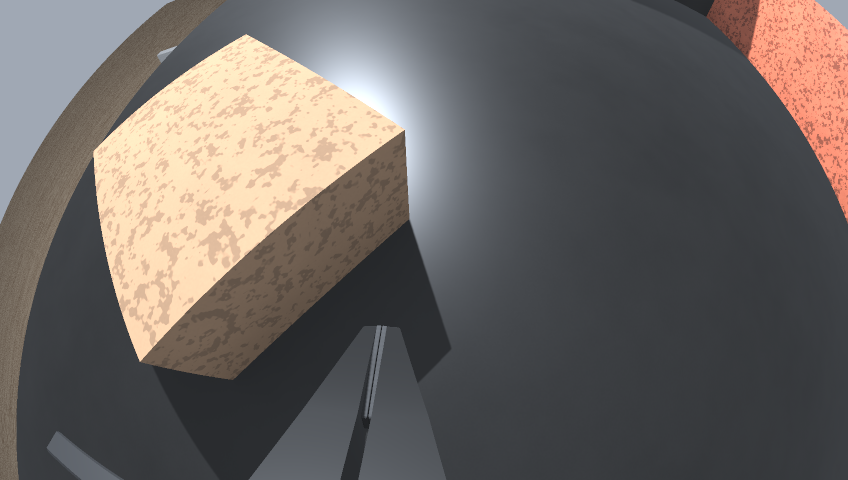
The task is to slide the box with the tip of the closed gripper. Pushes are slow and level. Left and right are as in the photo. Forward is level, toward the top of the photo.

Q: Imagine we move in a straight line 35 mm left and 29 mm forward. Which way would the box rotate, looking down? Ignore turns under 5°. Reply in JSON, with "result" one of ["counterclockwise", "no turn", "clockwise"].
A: {"result": "no turn"}

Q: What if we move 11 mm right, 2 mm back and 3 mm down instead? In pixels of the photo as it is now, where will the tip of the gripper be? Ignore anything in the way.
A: (424, 339)

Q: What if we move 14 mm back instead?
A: (381, 386)

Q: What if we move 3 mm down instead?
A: (383, 335)

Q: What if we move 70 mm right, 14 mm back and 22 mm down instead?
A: (595, 374)
